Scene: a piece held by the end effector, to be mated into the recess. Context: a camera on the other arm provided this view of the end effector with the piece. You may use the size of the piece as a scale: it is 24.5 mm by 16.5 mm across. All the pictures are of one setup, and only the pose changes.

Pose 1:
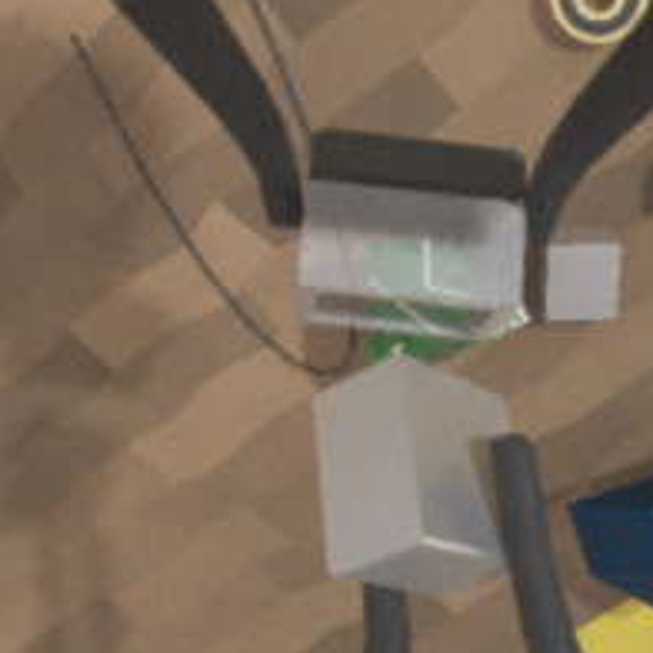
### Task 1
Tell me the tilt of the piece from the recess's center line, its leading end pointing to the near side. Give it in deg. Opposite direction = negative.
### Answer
-18
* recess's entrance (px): [399, 315]

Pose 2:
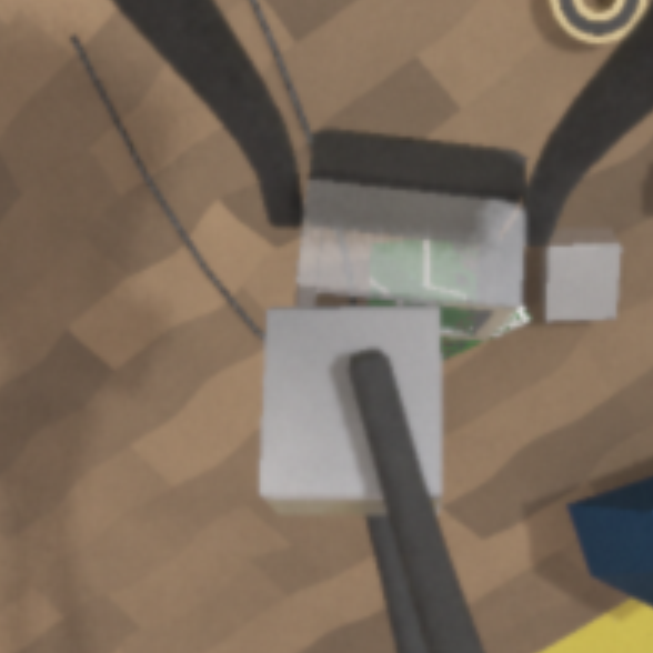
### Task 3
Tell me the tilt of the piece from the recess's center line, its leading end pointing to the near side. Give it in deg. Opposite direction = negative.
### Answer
-6
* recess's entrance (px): [399, 315]

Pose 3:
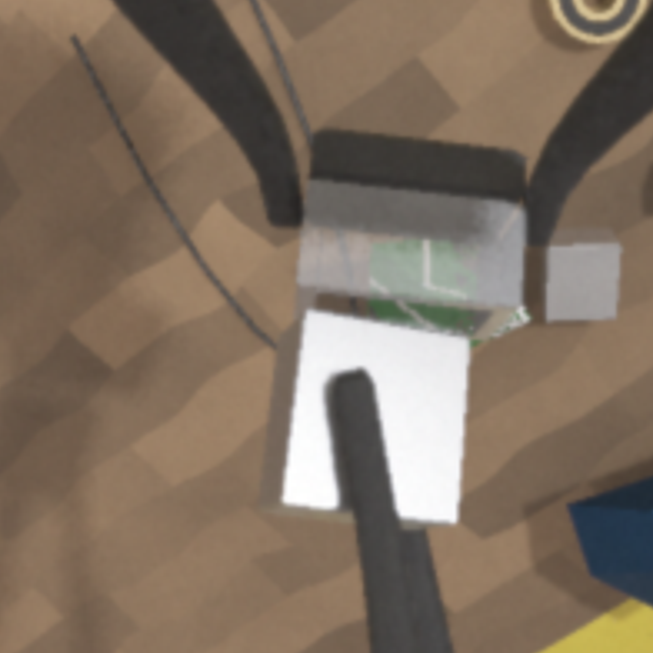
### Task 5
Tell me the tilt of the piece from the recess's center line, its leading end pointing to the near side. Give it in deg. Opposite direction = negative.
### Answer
-3
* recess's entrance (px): [399, 315]

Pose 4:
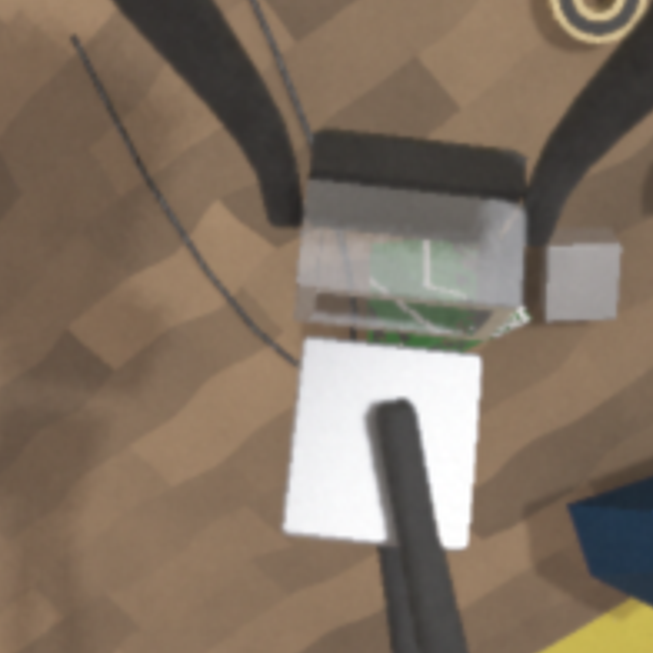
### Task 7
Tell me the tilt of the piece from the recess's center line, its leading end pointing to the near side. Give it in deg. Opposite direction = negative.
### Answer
0
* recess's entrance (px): [399, 315]

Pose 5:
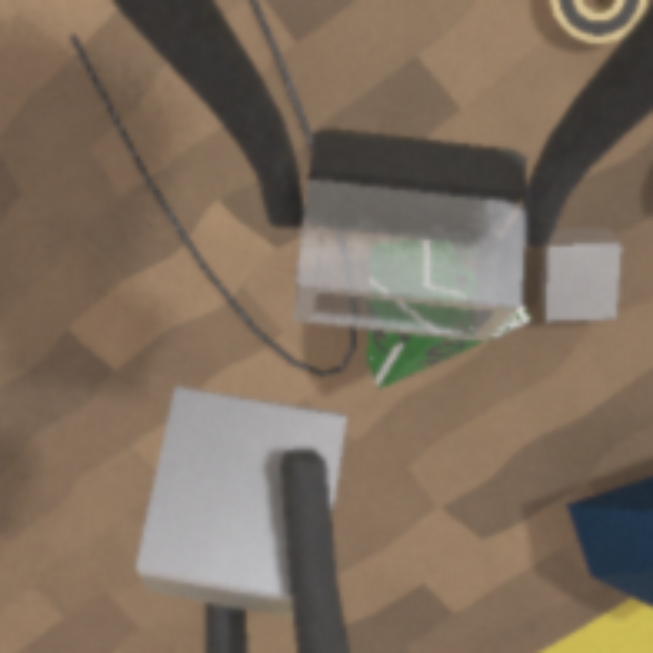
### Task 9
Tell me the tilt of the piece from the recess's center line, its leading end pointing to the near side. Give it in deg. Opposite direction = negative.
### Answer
-12
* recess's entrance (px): [399, 315]

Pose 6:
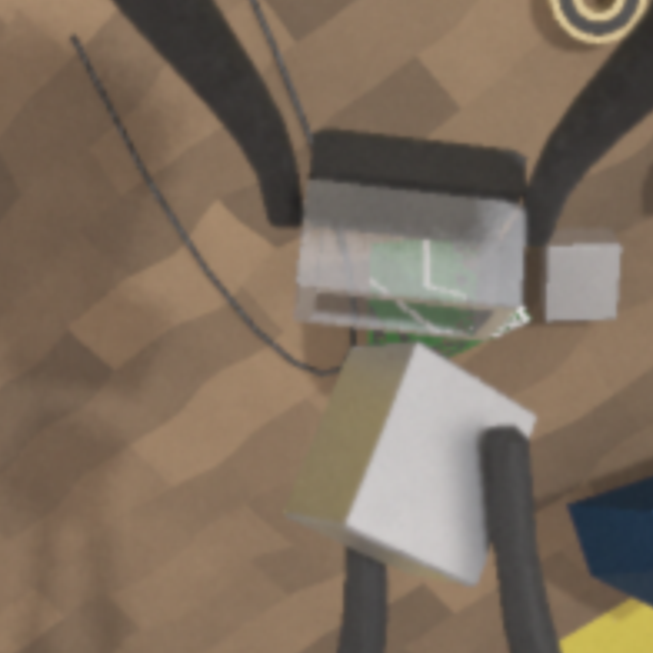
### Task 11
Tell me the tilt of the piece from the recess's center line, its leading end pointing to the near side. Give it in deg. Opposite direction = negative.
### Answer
-7
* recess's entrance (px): [399, 315]

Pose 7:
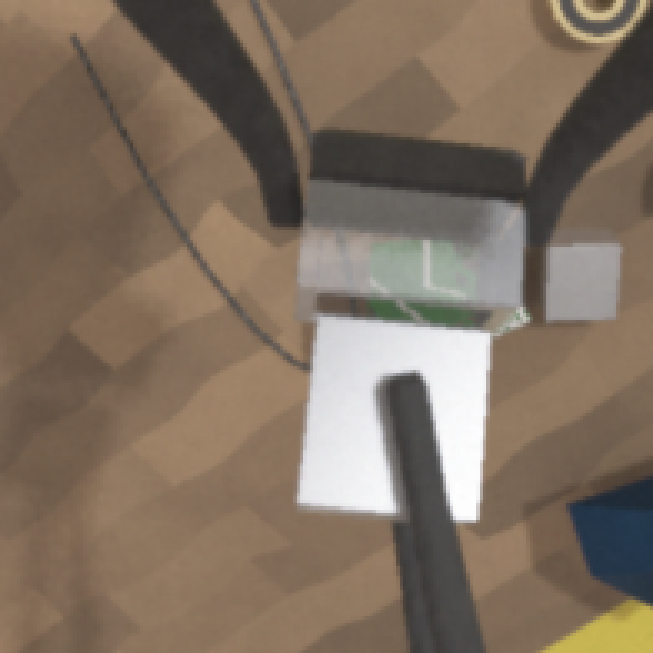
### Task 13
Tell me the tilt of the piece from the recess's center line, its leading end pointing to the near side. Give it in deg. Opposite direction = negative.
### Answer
0
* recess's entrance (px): [399, 315]

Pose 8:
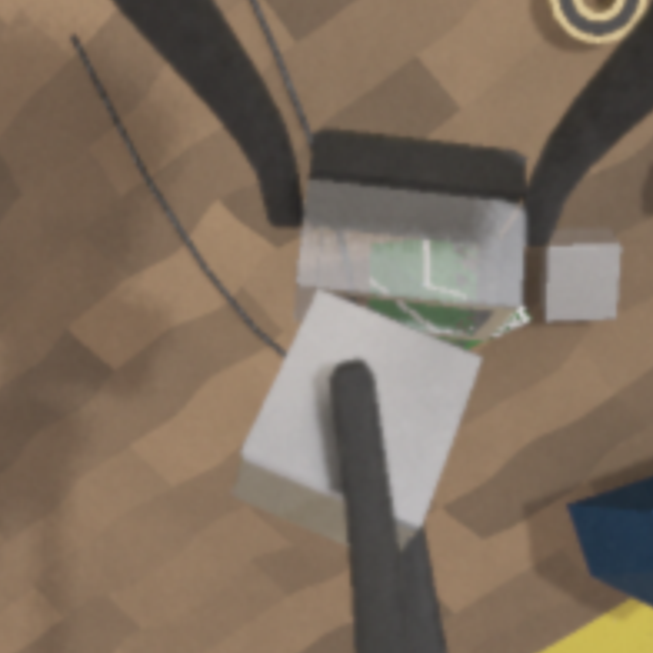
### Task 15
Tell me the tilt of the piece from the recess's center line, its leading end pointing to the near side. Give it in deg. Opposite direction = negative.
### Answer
-19
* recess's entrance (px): [399, 315]
